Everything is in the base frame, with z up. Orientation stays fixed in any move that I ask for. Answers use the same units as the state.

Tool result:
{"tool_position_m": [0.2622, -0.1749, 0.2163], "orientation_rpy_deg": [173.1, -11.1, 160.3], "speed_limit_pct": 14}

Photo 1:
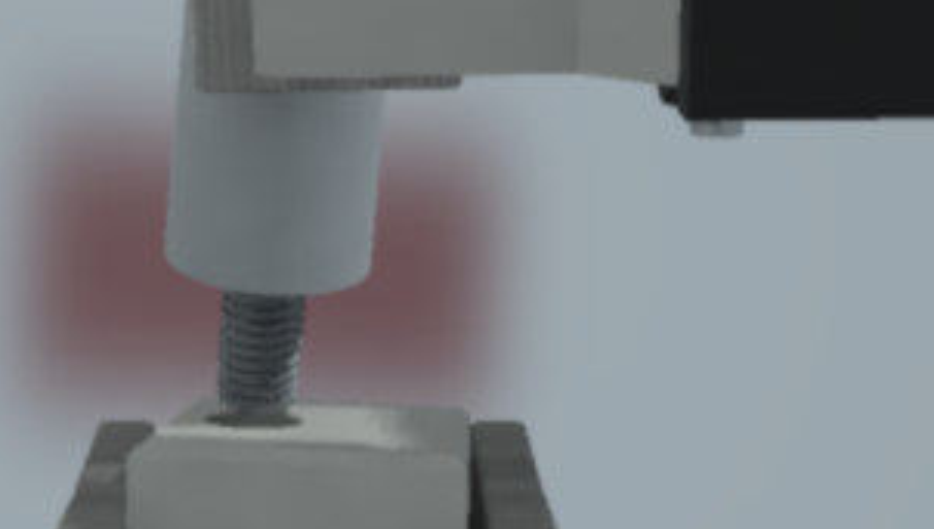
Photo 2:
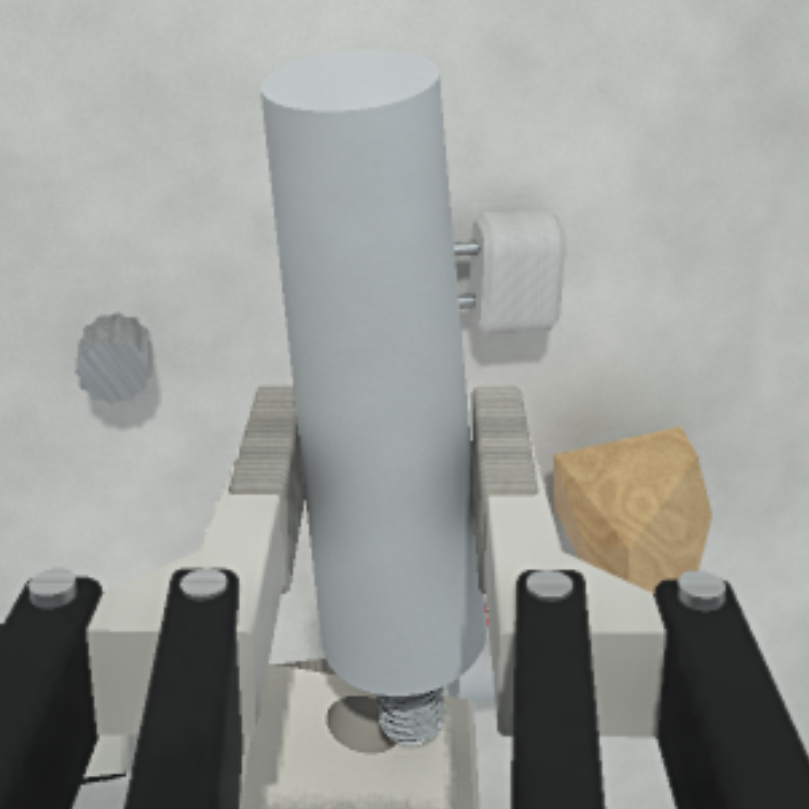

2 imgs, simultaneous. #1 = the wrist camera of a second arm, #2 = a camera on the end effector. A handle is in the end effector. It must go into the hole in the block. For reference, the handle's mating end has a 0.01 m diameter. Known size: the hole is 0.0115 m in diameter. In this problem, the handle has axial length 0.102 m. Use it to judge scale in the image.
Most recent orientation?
[173.1, -11.1, 160.3]
